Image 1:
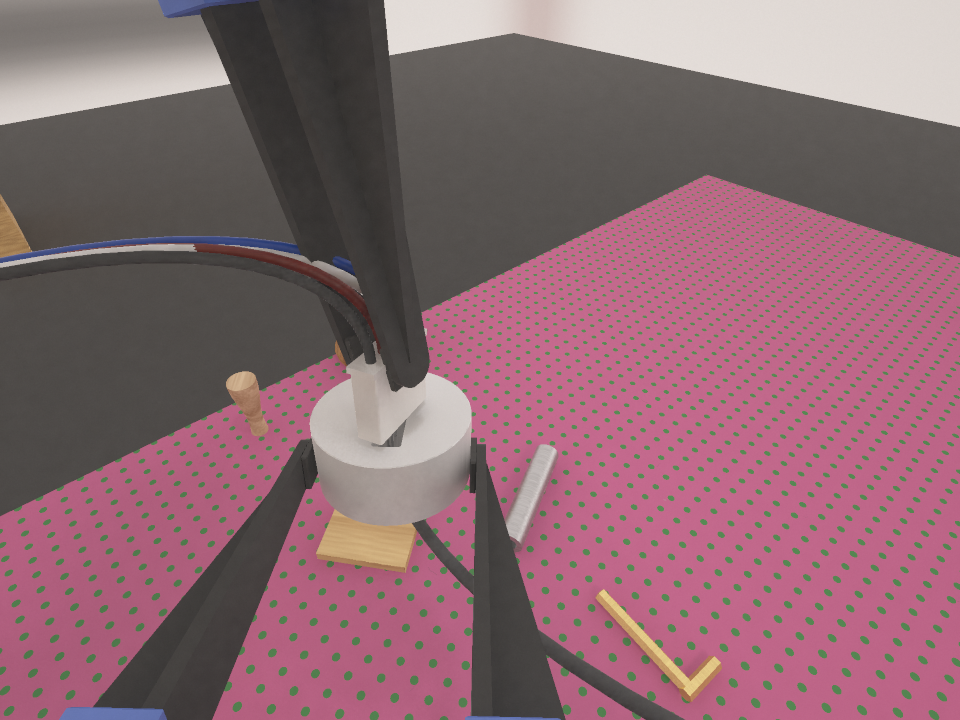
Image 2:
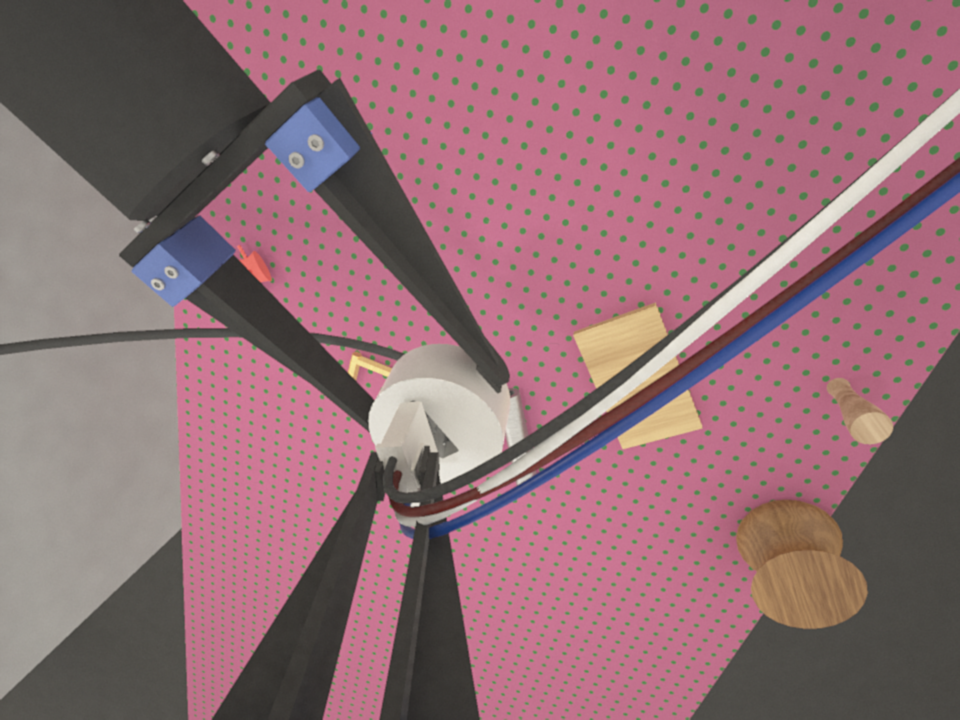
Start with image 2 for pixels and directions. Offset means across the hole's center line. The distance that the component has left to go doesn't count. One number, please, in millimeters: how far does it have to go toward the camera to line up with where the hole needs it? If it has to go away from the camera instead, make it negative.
-0.6 mm

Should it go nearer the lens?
No

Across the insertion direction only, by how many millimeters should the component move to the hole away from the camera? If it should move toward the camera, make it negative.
+0.6 mm

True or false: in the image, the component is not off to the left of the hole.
False

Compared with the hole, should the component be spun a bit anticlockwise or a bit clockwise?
anticlockwise

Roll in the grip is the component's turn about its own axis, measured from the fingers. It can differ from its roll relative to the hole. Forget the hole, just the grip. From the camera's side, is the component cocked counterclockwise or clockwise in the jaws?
counterclockwise

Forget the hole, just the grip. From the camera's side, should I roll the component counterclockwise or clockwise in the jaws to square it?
clockwise
